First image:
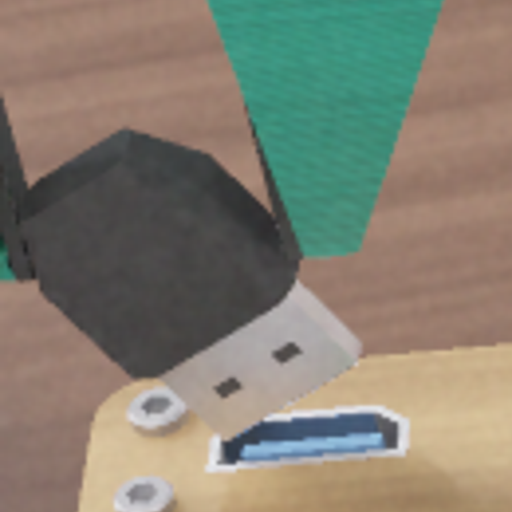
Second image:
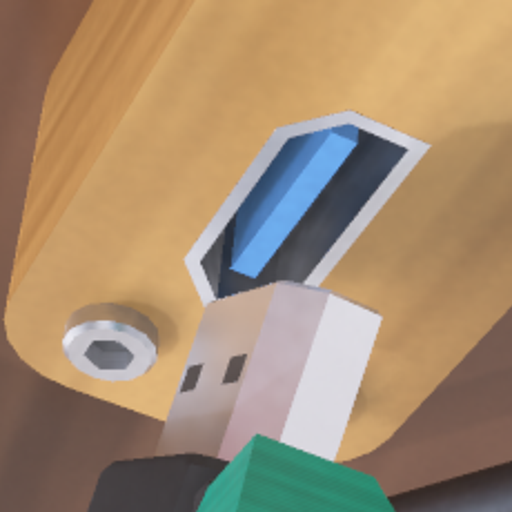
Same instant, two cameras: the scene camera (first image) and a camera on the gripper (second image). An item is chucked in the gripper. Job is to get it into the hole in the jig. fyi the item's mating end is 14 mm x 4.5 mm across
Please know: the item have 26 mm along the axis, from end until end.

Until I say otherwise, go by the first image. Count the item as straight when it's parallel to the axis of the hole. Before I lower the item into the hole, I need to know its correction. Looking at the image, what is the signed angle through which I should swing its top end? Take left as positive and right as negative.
-28°
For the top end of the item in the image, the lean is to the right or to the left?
left
